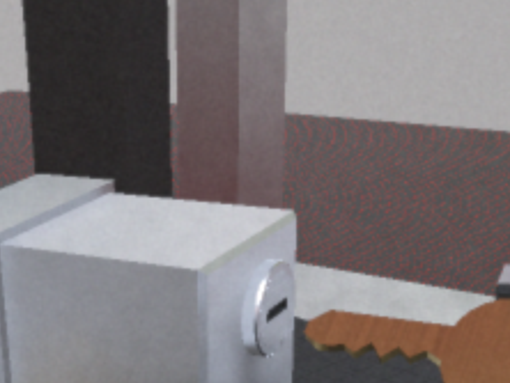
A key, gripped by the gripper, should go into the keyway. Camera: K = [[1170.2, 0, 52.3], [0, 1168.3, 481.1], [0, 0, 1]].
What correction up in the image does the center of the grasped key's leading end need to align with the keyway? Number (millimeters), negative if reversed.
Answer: 3
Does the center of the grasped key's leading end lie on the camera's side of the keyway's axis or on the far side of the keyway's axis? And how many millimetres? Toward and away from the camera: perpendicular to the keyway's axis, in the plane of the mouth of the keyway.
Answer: 8 mm to the camera's side
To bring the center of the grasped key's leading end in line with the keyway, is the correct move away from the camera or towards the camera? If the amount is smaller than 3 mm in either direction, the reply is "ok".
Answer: Away
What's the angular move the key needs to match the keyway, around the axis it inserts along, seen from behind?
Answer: 32 degrees clockwise
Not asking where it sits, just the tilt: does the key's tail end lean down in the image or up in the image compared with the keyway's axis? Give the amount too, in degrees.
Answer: 0°
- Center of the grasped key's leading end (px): (307, 329)
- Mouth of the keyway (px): (276, 309)
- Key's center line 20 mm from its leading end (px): (417, 345)
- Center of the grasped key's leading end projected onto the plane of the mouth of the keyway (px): (257, 322)
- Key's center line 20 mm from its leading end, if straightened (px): (416, 346)
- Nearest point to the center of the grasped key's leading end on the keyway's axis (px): (325, 316)
